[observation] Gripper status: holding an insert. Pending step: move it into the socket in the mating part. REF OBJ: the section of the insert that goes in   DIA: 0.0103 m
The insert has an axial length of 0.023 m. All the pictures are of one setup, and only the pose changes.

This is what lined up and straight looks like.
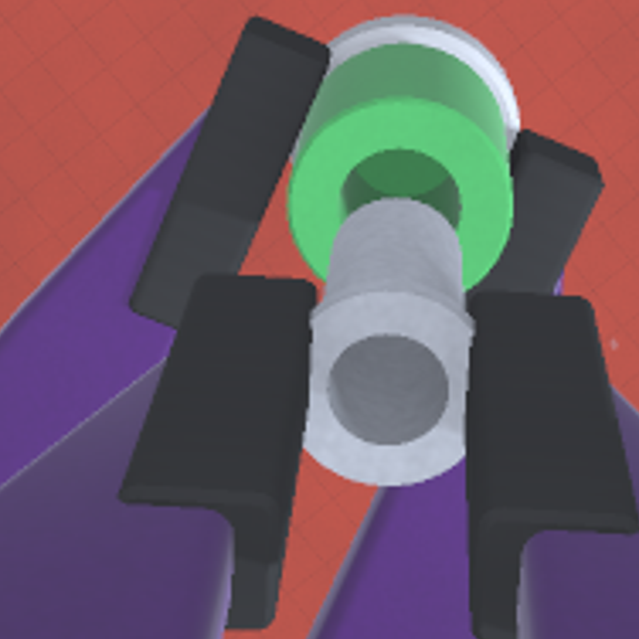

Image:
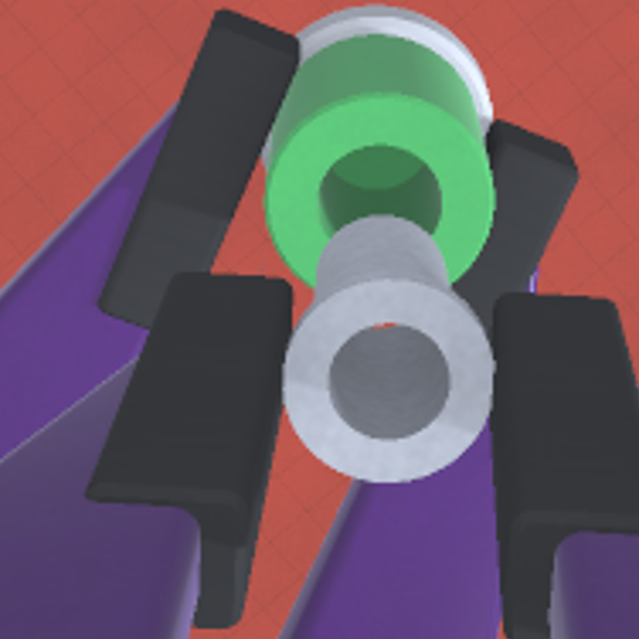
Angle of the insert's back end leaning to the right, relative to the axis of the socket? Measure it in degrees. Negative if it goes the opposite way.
0.5
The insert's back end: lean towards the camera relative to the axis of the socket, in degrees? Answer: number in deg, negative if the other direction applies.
6.7
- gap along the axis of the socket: 10.1 mm

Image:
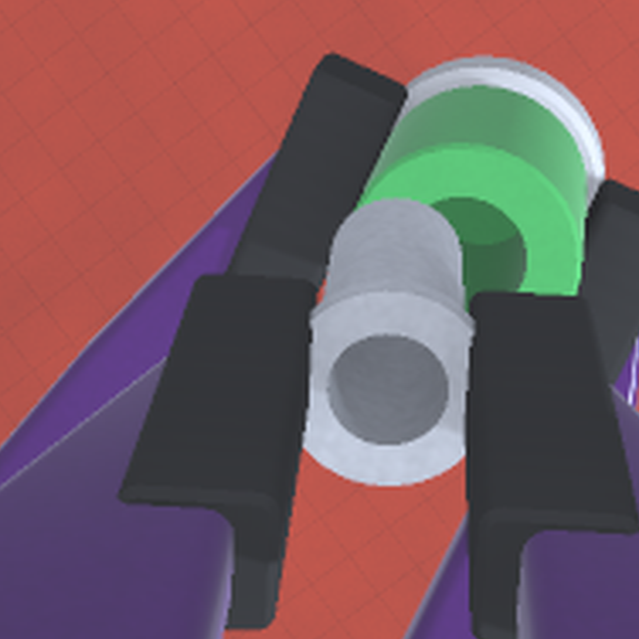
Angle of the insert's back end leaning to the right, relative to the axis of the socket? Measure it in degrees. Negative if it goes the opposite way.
6.2
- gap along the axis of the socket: 6.0 mm

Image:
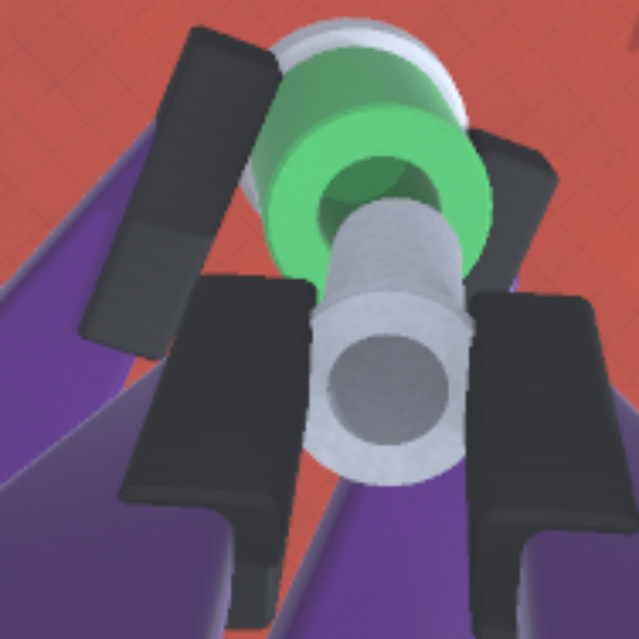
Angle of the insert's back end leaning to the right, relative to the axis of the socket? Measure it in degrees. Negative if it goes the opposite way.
-9.0
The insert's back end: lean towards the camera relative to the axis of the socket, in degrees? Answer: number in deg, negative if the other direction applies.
3.9
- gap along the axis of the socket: 9.8 mm

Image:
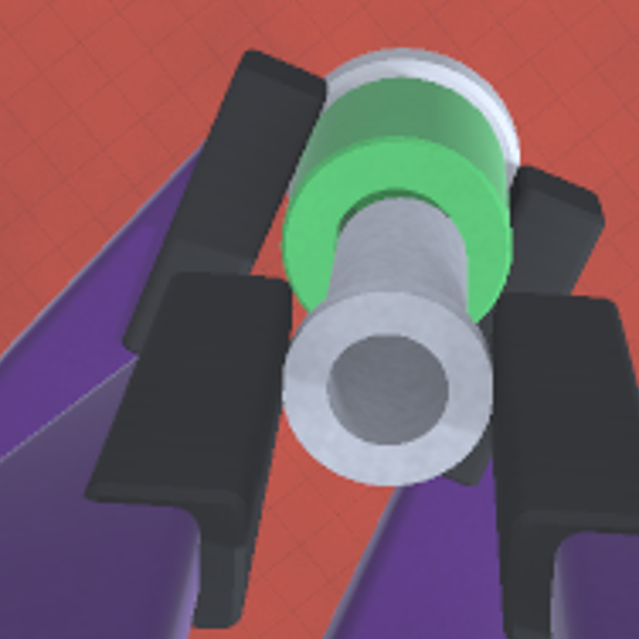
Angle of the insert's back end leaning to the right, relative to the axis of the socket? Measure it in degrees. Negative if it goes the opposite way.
-0.6
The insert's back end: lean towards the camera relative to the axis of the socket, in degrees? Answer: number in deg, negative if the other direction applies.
-0.1
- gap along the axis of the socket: 8.6 mm
